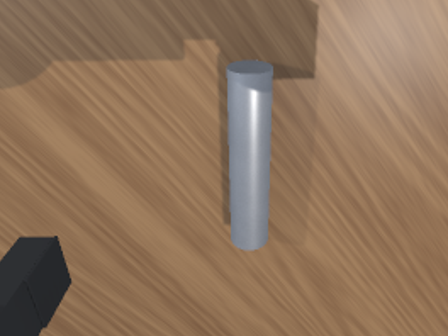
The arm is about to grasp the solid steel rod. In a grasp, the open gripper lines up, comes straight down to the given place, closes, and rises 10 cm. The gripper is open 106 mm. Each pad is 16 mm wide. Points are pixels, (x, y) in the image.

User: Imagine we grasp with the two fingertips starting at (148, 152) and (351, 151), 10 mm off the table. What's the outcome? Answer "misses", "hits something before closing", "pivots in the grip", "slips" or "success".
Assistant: success
